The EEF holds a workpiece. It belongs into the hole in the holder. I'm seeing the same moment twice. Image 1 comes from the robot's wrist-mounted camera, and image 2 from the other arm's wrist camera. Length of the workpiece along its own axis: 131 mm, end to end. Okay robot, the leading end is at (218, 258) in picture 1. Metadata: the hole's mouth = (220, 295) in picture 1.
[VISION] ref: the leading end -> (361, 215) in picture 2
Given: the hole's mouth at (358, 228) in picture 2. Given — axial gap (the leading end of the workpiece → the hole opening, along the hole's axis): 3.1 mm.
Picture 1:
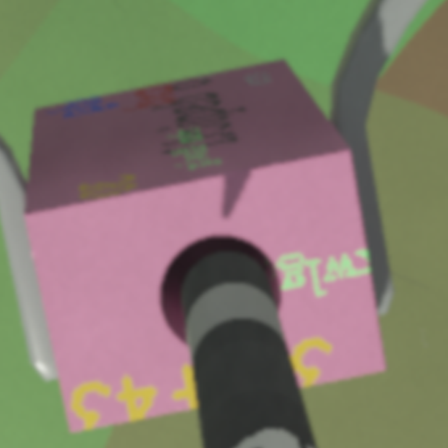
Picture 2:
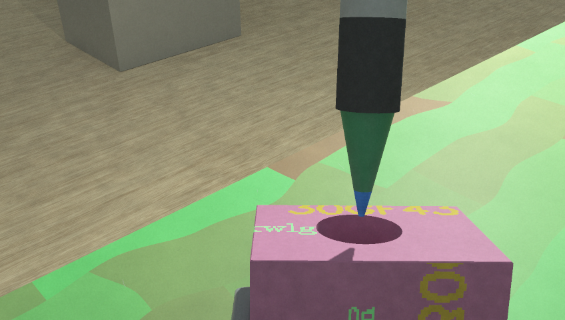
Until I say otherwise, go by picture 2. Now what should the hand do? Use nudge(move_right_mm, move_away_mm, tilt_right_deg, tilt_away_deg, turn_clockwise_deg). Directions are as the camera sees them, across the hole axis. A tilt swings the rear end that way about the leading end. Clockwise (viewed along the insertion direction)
nudge(-0.3, 4.1, -1, -2, 0)
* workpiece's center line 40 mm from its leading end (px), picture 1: (247, 391)
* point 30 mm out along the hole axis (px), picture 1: (245, 382)
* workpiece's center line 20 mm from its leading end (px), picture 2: (370, 49)
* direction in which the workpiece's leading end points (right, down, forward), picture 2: [-0.03, 0.98, 0.20]
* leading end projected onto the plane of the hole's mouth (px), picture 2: (360, 239)
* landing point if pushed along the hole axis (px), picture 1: (216, 251)

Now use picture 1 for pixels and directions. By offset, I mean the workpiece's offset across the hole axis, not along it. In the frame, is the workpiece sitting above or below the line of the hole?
Above

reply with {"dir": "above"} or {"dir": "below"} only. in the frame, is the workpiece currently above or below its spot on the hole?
{"dir": "above"}

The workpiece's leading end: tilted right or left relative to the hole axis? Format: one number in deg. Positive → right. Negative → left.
1

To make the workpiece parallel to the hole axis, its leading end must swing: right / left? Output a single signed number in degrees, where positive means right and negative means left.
-1
